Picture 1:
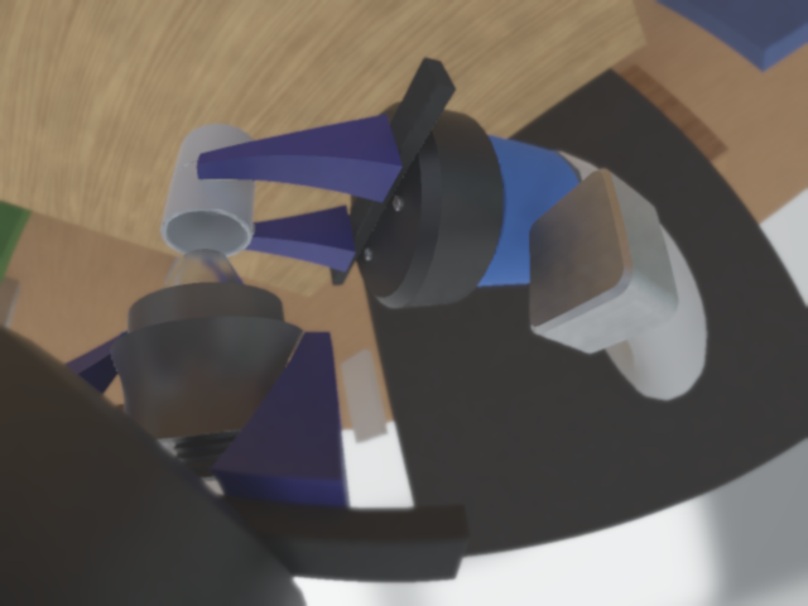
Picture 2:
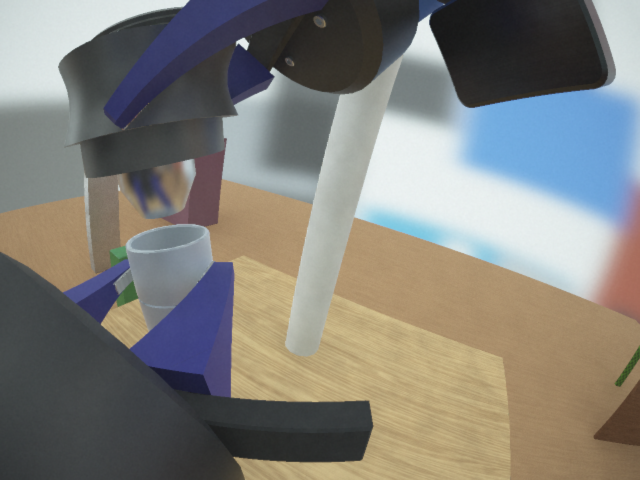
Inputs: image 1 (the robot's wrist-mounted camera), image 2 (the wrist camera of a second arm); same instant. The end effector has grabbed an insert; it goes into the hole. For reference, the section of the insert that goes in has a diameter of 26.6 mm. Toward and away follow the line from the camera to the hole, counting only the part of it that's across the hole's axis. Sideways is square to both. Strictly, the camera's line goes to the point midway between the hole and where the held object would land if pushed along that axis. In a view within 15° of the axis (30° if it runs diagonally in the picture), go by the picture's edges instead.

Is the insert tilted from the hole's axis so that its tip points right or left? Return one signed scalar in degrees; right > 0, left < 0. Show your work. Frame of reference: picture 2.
Tip at [163, 210]
50 mm back along its center line: [147, 62]
If it were straight, that would be at [156, 64]
The difference has a component of 9.8 px left
At about 2.98 px/mm, that's 9.8 / 2.98 = 3.3 mm
Its back end leans asin(3.3 / 50) = 4° that way, so its tip points right
Answer: 4
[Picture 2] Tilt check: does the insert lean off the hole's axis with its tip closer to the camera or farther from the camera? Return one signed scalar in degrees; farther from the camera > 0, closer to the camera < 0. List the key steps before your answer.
If it were straight, the insert would be seen about 79° from end-on
It's seen about 75° from end-on
Its back end leans 79 - 75 = 4° closer to the camera, so its tip points farther from the camera
Answer: 4
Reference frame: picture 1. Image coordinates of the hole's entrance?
[205, 236]
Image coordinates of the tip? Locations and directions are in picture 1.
[203, 261]
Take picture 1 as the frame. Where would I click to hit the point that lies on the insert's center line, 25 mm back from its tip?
[207, 339]
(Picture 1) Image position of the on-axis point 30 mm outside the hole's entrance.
[199, 325]
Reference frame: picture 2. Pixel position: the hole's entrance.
[166, 236]
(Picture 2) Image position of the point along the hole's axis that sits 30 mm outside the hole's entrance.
[157, 149]
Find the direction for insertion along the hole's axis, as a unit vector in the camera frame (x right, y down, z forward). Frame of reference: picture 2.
[0.00, 0.94, 0.33]
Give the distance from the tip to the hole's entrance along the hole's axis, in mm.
9.1
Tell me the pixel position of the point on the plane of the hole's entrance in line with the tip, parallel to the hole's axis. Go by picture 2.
[166, 236]
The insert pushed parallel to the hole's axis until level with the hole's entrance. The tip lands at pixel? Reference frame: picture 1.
[206, 236]
